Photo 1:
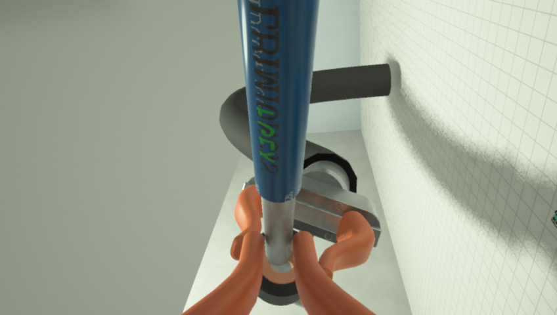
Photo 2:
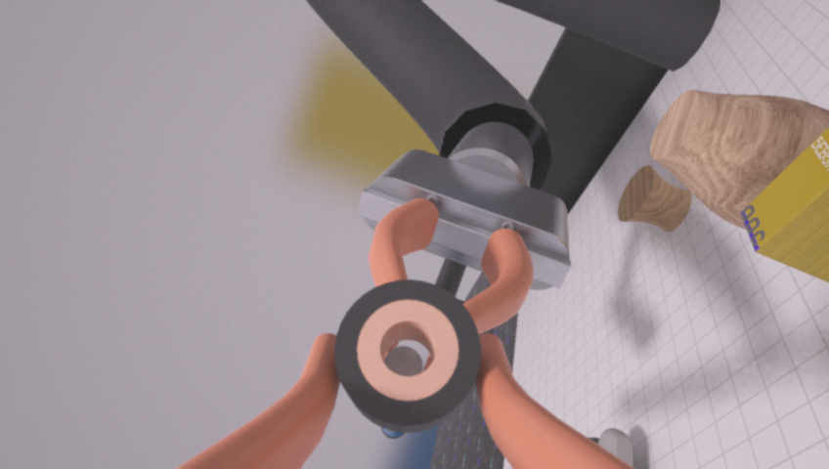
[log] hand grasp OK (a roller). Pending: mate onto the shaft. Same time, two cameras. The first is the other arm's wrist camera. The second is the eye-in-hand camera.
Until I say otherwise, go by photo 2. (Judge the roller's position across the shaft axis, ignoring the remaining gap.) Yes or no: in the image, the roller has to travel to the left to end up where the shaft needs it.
Yes
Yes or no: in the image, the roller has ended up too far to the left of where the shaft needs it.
No
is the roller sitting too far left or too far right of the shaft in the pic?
too far right
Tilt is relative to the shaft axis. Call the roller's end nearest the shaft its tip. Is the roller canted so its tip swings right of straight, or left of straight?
Right
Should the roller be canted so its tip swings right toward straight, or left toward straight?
Left
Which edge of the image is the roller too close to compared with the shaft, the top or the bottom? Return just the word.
bottom
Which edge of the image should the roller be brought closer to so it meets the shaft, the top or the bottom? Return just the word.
top
